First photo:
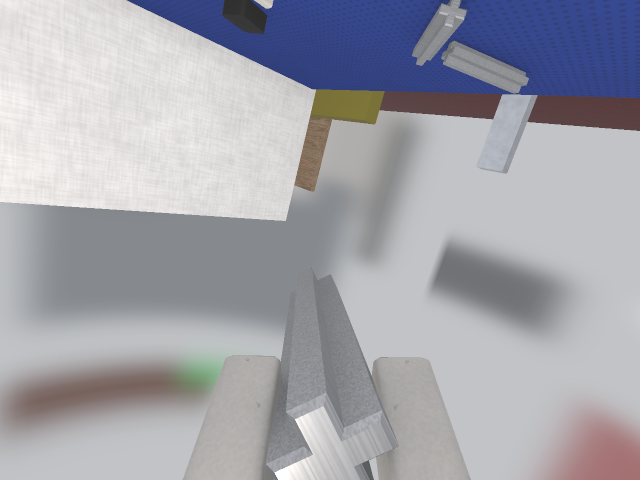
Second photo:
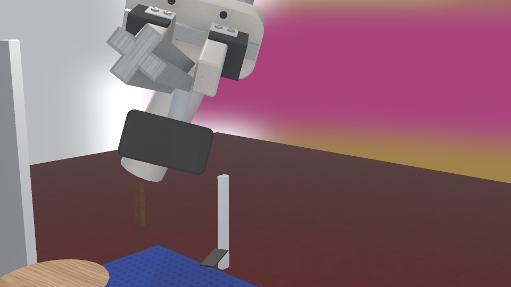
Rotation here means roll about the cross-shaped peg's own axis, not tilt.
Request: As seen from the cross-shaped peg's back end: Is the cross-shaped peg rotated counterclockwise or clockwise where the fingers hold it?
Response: counterclockwise
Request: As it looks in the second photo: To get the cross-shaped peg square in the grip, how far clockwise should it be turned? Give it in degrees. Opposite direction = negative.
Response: -25
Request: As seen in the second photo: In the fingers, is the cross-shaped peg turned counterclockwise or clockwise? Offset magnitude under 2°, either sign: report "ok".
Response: clockwise
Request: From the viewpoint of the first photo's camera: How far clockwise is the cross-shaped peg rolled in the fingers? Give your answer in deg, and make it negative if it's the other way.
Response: -25
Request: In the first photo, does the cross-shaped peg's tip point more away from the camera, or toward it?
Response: away
